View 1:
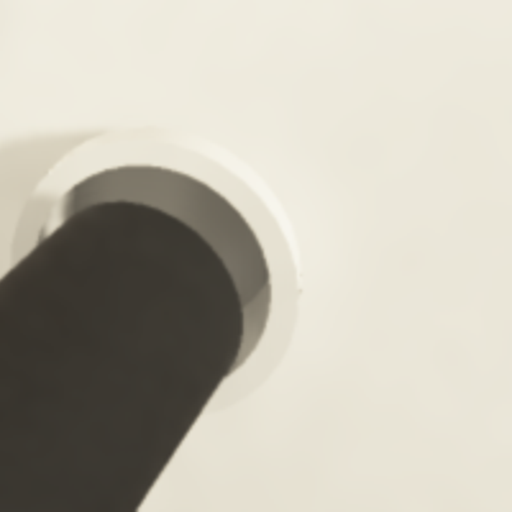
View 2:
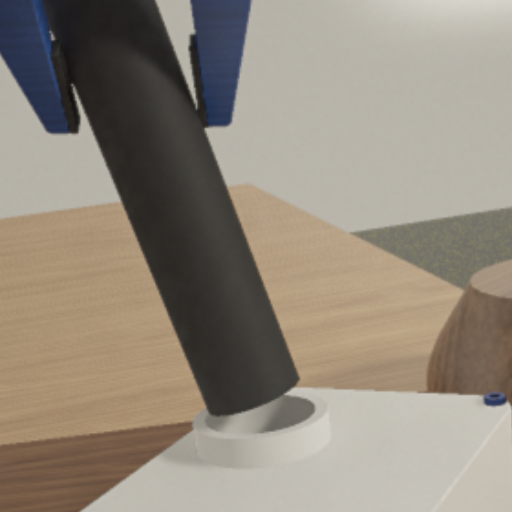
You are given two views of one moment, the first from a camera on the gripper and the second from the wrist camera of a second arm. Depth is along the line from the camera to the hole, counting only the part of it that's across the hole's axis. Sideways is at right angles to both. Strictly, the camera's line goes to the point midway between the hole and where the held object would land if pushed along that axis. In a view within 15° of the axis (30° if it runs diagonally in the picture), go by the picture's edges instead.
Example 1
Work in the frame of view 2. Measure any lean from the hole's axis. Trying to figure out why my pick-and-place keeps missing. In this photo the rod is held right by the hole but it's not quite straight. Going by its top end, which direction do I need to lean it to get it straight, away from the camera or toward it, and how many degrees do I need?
Toward the camera, 3°
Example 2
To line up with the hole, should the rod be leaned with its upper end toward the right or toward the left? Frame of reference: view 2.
Its upper end should be leaned toward the right.
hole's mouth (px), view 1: x=148, y=279
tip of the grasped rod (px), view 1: x=138, y=301
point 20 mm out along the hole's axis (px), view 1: x=124, y=334
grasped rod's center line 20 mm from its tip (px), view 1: x=74, y=374
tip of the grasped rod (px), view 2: x=254, y=394
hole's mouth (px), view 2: x=260, y=413
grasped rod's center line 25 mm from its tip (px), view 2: x=219, y=306
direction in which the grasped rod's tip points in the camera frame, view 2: [0.33, 0.89, 0.31]
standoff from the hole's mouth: 5.7 mm
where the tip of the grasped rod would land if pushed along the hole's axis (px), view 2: x=256, y=414
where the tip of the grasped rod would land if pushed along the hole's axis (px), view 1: x=144, y=286
